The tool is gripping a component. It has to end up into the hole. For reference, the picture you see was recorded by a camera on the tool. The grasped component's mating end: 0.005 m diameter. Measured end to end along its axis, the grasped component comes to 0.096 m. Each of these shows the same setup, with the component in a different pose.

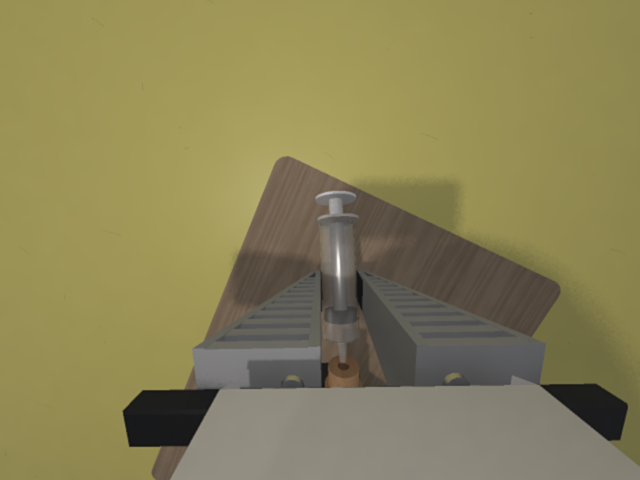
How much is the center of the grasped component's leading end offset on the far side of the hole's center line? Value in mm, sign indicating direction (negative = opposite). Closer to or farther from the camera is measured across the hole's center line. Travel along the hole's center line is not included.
3
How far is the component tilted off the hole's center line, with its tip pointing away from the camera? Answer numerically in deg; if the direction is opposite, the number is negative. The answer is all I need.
-15
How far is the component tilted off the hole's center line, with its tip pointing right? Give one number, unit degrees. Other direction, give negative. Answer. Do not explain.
3
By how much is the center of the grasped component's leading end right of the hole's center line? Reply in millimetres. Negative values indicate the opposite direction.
0
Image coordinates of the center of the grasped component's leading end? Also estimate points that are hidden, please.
(342, 360)

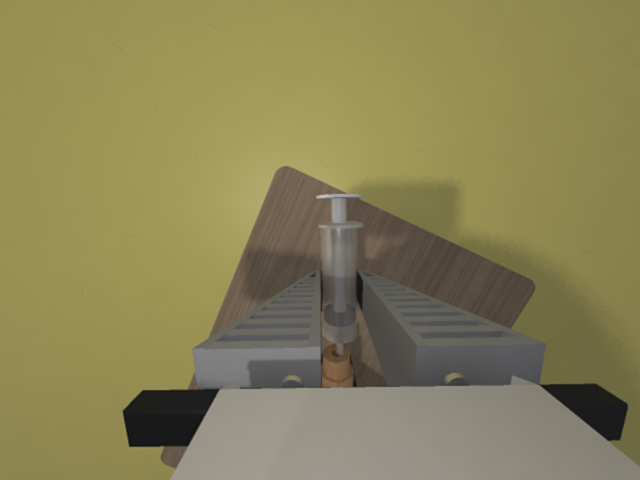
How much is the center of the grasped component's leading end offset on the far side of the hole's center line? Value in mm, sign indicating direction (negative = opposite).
-1
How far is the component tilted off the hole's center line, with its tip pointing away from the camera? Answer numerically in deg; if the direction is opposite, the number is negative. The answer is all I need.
-1
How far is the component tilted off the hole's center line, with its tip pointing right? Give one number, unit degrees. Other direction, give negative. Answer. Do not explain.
0
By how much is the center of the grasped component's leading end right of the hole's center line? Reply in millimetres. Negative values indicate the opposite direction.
2
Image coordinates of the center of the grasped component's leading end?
(339, 352)

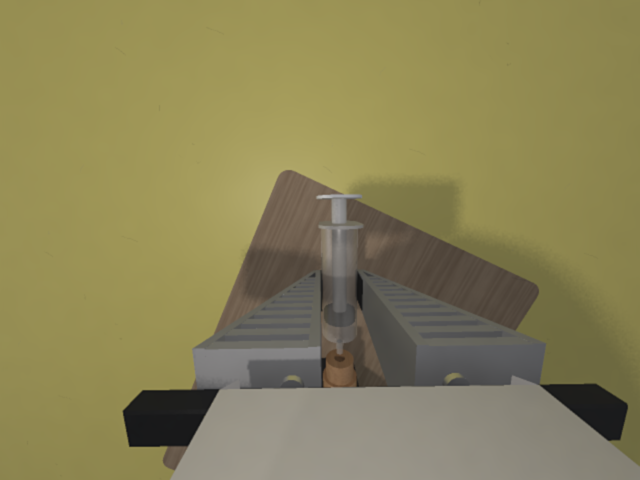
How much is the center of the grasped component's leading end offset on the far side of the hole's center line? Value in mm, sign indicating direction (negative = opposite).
0
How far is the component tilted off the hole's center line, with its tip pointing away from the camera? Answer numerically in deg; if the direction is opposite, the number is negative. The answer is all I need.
0
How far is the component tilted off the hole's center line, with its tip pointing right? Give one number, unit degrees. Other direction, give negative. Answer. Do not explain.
0
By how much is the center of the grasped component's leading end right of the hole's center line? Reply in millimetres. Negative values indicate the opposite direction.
0
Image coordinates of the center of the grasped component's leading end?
(339, 352)

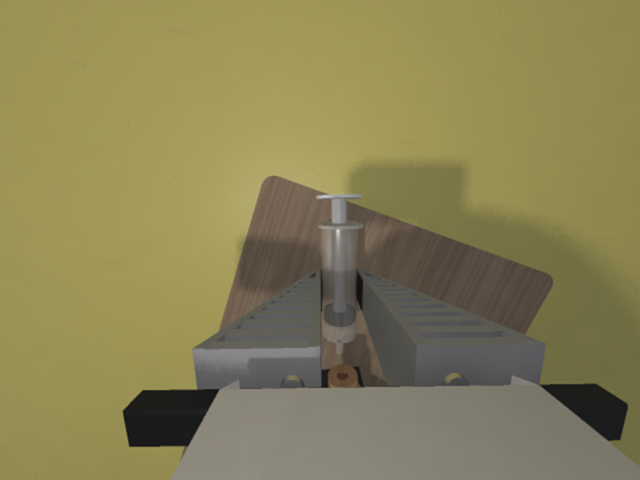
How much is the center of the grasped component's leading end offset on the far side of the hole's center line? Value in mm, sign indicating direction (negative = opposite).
10
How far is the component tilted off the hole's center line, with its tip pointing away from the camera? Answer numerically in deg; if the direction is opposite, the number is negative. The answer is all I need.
-1
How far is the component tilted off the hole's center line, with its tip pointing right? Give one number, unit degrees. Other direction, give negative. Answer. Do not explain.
-5
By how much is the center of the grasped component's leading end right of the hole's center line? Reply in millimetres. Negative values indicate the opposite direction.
0
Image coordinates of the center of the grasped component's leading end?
(339, 352)

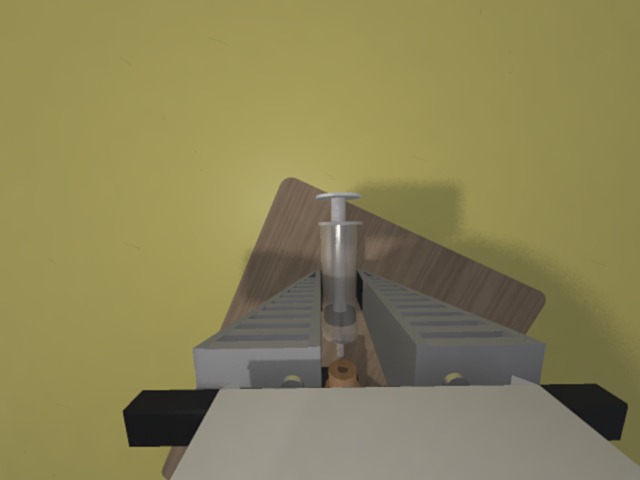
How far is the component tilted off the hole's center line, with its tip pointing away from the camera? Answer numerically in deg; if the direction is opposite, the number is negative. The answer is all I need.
-3
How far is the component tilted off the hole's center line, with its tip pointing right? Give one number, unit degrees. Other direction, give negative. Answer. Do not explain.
0
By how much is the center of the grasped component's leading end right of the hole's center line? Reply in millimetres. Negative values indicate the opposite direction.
-1
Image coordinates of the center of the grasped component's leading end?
(340, 354)

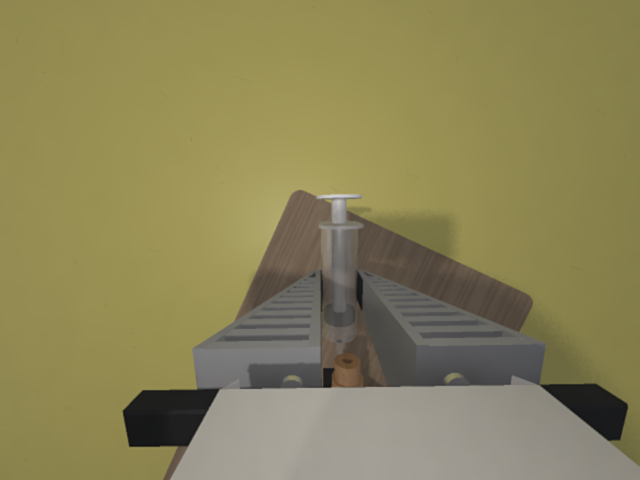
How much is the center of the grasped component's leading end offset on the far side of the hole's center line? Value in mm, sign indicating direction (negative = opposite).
-9
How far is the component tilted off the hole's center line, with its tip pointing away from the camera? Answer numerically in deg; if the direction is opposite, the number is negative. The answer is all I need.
6
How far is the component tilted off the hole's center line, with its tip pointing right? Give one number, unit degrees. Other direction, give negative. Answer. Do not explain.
0
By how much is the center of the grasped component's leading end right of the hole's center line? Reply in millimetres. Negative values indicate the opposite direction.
-5
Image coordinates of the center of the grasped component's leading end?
(339, 352)

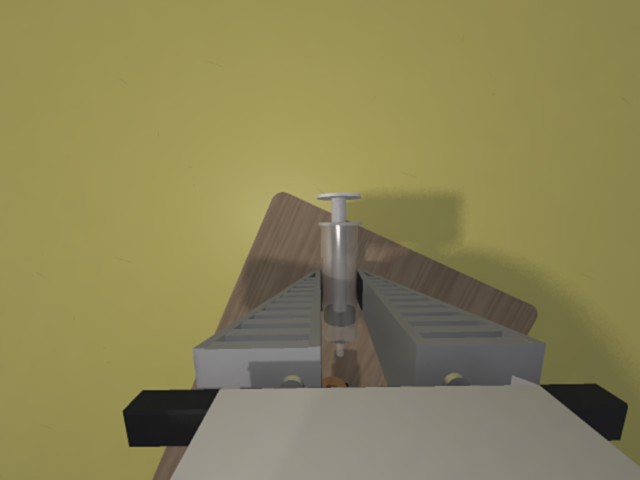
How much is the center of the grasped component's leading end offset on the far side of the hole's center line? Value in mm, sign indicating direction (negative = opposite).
4
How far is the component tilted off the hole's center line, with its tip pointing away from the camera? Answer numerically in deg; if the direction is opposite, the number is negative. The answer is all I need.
0
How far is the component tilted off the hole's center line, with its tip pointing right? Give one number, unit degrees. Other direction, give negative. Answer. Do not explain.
0
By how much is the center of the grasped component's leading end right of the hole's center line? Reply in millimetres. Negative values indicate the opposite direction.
5
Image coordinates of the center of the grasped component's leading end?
(340, 354)

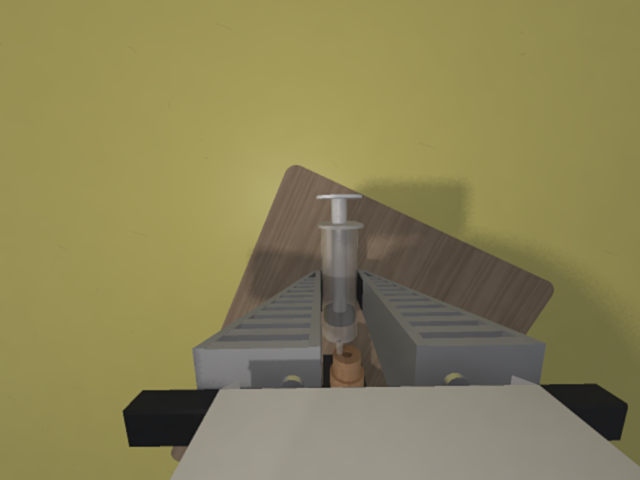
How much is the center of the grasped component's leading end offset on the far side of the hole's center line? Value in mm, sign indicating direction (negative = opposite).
0
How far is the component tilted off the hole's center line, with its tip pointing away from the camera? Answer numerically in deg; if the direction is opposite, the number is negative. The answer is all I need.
0
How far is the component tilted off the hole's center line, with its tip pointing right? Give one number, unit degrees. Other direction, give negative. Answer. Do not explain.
0
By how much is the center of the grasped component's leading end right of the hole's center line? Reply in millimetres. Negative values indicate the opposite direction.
-5
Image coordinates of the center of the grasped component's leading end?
(339, 352)
